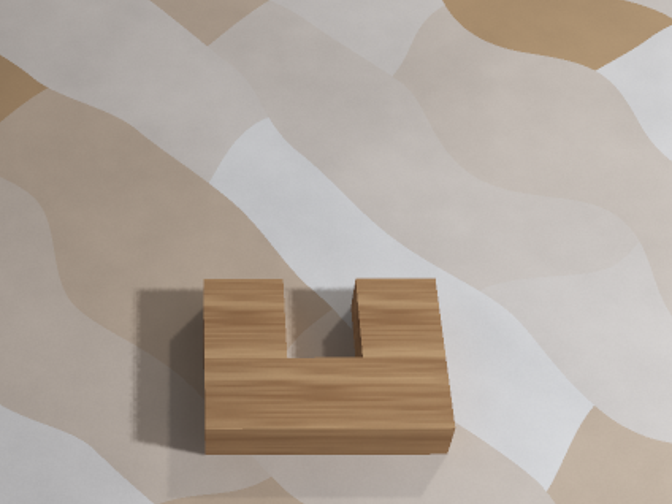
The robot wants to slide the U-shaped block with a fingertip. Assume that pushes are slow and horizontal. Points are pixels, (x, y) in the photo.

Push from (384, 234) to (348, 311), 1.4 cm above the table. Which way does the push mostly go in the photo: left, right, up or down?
down

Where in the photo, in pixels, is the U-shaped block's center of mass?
(323, 371)

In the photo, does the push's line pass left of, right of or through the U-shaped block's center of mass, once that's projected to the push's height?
Through it

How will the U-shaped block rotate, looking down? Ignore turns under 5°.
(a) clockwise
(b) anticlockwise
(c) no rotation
c
